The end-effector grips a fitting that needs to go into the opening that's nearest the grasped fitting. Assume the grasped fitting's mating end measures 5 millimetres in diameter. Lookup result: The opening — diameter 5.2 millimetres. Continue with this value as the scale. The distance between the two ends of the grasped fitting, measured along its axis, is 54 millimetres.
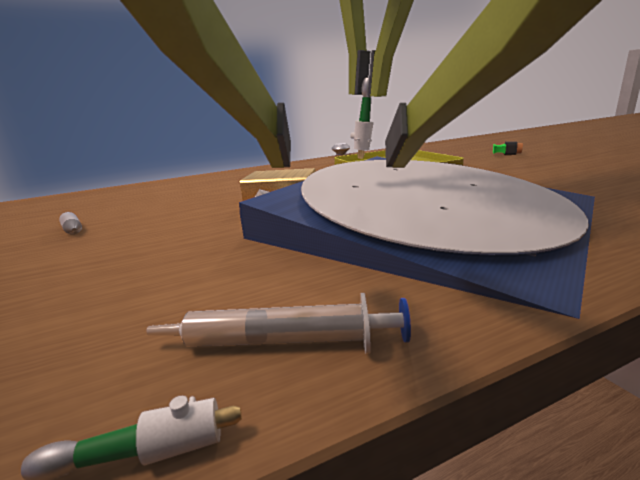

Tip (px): (360, 158)
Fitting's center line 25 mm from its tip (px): (364, 122)
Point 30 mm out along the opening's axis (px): (359, 145)
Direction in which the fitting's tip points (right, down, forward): [-0.06, 0.92, 0.40]
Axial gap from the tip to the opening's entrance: 0.0204 m
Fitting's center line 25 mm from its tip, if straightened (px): (363, 122)
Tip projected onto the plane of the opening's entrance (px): (358, 185)
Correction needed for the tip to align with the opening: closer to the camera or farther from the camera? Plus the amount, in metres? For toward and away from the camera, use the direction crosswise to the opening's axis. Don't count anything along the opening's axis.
Can't tell exactly from this view: somewhere between 0.0090 m closer and 0.0020 m farther. I'd look again from closer, or from another side.
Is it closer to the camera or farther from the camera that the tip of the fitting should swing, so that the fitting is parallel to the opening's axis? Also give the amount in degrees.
3 degrees farther
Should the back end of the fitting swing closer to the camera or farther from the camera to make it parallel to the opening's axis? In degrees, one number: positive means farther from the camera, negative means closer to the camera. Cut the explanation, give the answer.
-3
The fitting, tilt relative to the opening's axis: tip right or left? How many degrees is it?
1 degree left
